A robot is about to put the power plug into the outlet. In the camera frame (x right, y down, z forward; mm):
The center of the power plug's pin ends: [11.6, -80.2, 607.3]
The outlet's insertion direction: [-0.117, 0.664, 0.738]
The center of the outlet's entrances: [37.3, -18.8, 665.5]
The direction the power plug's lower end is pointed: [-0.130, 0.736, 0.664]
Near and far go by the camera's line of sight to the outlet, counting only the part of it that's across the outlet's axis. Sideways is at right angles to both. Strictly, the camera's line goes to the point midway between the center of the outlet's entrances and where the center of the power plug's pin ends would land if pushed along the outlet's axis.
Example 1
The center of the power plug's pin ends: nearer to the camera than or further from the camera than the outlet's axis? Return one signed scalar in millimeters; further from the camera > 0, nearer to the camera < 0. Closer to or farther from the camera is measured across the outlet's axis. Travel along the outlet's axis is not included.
+0.9
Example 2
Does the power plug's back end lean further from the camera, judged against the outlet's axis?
Yes
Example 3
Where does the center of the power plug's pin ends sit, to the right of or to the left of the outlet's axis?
Left
